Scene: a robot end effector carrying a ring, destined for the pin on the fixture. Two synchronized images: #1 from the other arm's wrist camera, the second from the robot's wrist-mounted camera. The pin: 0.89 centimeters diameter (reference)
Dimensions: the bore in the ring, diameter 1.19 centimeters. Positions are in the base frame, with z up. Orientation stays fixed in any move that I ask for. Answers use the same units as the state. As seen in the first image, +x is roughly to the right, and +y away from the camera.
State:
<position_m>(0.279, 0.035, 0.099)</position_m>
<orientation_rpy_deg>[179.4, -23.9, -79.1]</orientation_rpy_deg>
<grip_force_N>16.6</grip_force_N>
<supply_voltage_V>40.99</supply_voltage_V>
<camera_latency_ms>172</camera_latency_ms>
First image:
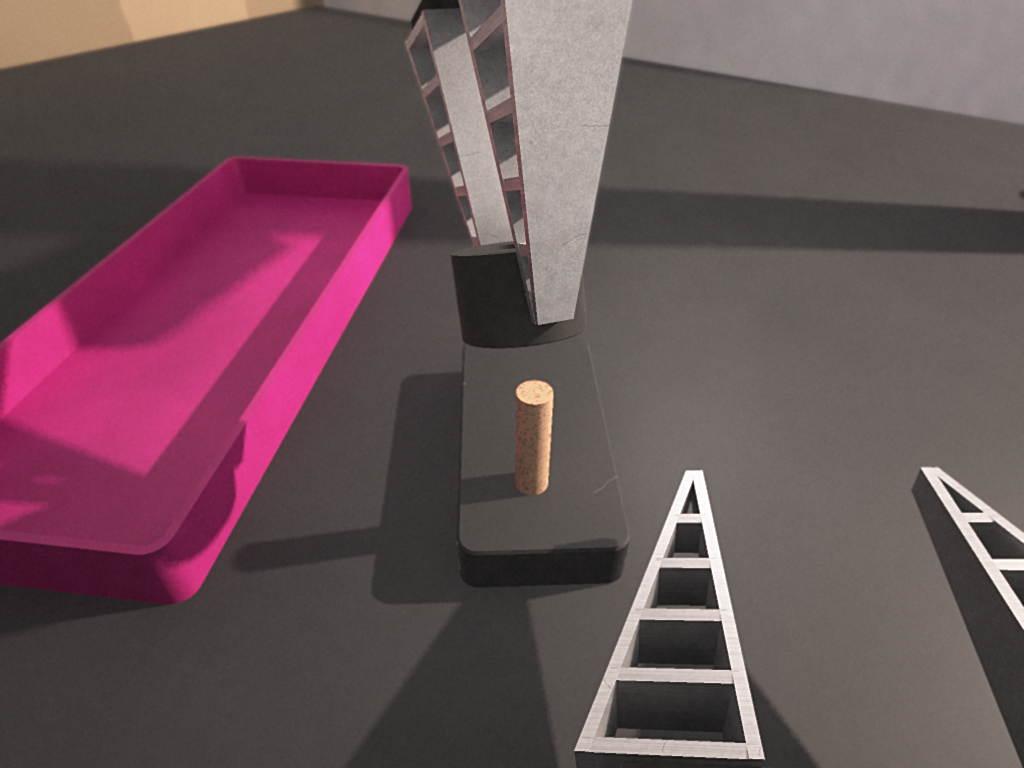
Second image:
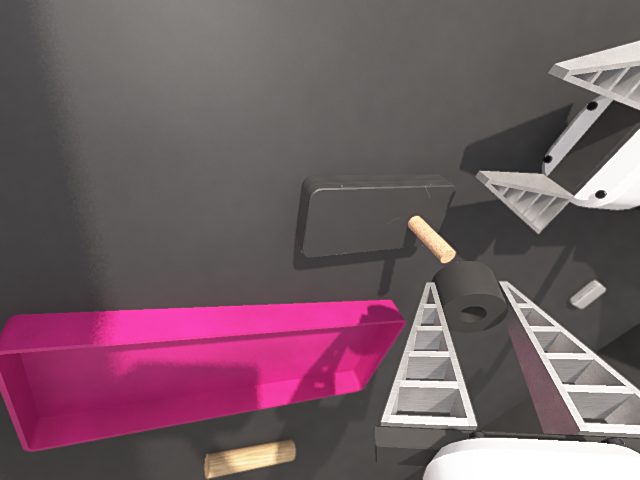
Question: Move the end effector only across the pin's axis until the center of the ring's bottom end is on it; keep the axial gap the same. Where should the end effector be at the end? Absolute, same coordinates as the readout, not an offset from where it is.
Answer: (0.281, 0.032, 0.099)
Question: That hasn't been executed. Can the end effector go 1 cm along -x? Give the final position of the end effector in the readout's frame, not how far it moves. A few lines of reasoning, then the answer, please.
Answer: Now at (0.279, 0.035, 0.099)
Move by (-0.010, 0.000, 0.000)
x: 0.279 - 0.010 = 0.269
y: 0.035 + 0.000 = 0.035
z: 0.099 + 0.000 = 0.099
So: (0.269, 0.035, 0.099)
